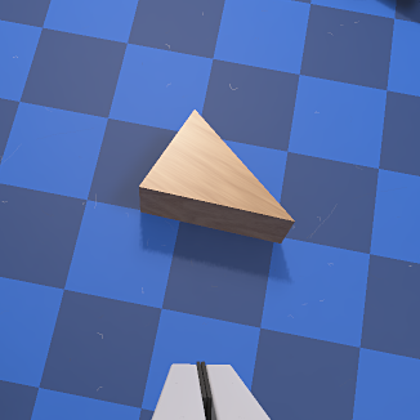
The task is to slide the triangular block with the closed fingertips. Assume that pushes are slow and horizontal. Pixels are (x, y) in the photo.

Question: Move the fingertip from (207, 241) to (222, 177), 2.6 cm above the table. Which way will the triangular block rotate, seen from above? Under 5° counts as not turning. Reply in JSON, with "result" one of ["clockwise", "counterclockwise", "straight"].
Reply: {"result": "counterclockwise"}
